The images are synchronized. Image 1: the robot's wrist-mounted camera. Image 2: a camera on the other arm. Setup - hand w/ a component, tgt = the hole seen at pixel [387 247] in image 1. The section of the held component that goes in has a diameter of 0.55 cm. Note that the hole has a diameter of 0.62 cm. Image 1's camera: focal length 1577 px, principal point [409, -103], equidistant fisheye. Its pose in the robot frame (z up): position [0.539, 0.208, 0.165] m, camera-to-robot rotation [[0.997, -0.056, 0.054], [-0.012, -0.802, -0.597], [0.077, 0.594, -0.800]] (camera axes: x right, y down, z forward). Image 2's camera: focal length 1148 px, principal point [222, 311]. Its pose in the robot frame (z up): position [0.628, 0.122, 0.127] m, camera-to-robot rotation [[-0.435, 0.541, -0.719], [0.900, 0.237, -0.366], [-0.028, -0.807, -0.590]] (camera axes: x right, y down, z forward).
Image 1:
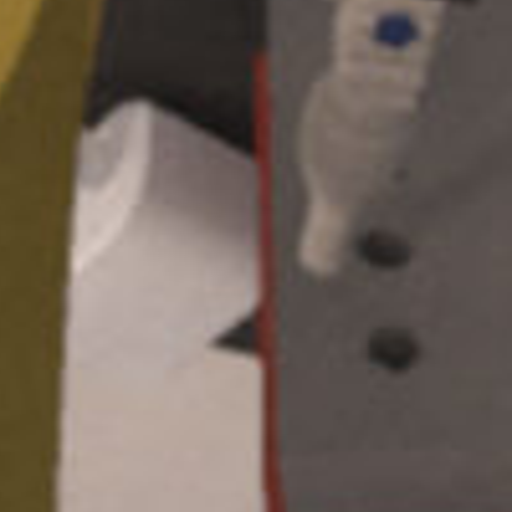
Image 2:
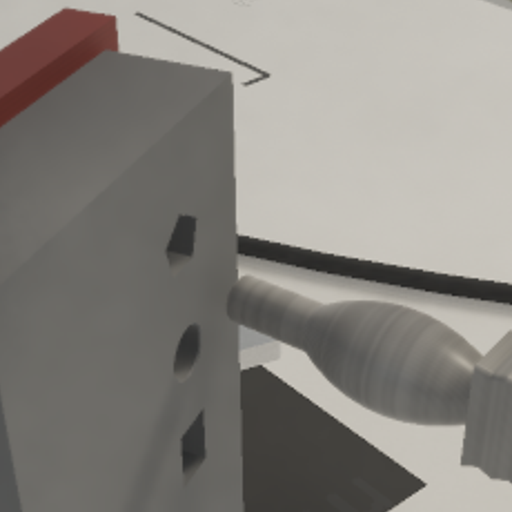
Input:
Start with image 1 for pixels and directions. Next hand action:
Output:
Tilt the component's back end 12° left, pivoting on its tip. Shift the component 6.8 mm right and 3.8 mm away from the camera. Then push it straight in.
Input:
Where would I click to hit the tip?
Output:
[325, 258]
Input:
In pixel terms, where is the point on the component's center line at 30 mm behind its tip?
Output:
[376, 57]
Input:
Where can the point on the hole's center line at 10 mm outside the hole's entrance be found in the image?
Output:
[385, 186]
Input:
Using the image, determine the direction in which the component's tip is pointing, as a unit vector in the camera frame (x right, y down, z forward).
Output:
[-0.20, 0.79, 0.58]
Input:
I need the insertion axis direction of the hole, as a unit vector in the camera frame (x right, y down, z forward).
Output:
[0.01, 0.80, 0.60]
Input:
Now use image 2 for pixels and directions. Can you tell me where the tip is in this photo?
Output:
[240, 297]
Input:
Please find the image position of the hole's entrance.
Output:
[188, 352]
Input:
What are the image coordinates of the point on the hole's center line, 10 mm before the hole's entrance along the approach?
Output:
[273, 376]
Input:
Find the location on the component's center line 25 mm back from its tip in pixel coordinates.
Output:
[443, 381]
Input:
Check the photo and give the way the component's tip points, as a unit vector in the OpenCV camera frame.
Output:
[-0.79, -0.33, 0.52]
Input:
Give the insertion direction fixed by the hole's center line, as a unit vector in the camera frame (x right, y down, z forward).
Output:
[-0.90, -0.24, 0.37]
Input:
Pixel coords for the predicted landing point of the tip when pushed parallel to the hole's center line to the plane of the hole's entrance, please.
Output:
[215, 291]
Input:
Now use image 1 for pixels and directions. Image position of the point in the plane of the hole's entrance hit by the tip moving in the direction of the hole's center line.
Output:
[326, 276]
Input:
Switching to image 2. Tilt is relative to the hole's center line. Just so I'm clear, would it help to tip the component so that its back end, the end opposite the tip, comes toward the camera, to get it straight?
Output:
No
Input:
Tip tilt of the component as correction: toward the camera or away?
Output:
As correction, the tip should be tilted 10° toward the camera.
